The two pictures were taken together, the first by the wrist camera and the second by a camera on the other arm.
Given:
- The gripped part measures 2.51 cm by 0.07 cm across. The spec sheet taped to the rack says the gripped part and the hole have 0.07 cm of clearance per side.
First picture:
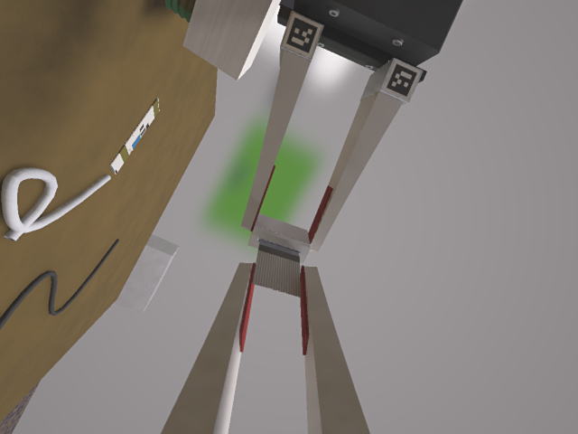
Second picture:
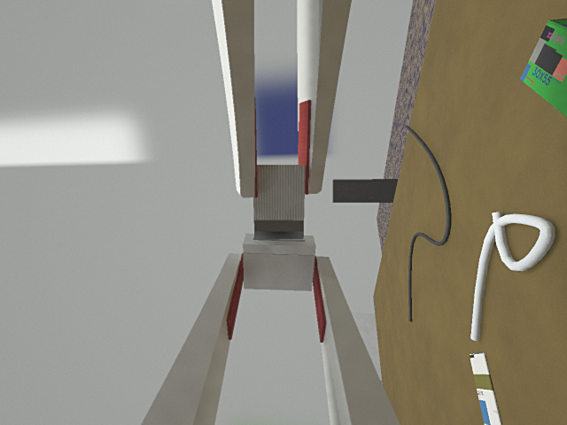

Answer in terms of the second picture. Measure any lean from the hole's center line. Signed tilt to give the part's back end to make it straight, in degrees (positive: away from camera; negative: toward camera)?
-6°
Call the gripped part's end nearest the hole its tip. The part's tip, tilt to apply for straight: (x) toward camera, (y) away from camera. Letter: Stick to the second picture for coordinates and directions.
y
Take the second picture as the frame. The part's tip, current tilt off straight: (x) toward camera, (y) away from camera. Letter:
x
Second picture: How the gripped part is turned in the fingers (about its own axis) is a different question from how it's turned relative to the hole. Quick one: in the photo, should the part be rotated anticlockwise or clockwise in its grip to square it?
It should be rotated anticlockwise in its grip.
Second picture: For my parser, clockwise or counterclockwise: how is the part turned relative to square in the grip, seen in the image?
clockwise
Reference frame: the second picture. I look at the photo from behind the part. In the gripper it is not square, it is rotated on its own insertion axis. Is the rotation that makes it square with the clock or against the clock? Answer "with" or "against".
against
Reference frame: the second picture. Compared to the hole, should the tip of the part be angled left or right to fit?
Left.
